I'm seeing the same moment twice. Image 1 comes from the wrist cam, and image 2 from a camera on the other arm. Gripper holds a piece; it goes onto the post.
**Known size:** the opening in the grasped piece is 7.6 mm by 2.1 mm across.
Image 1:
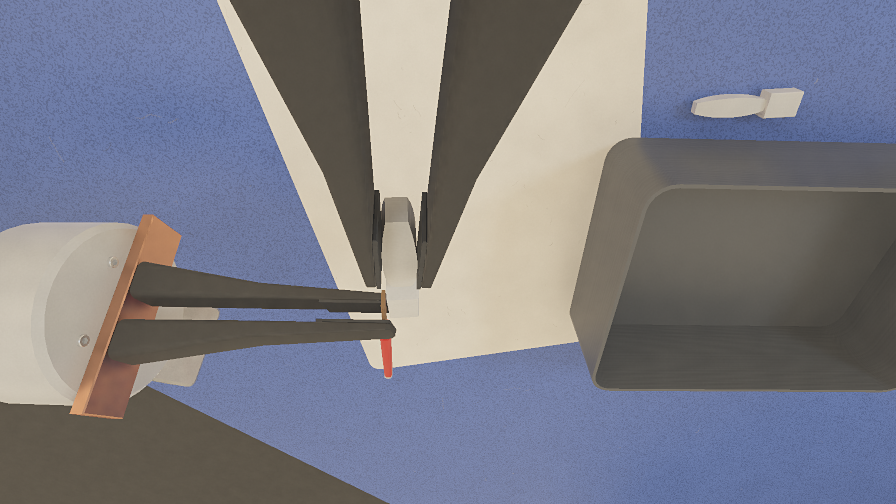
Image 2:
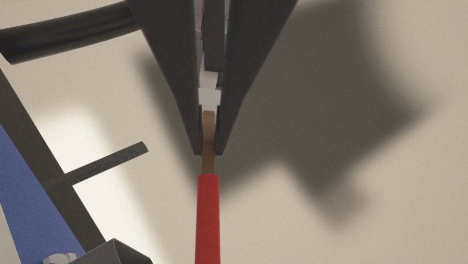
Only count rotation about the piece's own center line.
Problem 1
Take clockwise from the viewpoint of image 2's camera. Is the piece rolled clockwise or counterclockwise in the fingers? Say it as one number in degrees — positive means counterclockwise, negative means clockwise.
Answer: -3
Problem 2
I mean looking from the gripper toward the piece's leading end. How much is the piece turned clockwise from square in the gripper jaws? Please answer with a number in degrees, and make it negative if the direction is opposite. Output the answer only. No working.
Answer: -3
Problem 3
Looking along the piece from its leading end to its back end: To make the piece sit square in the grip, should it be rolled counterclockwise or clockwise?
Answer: counterclockwise
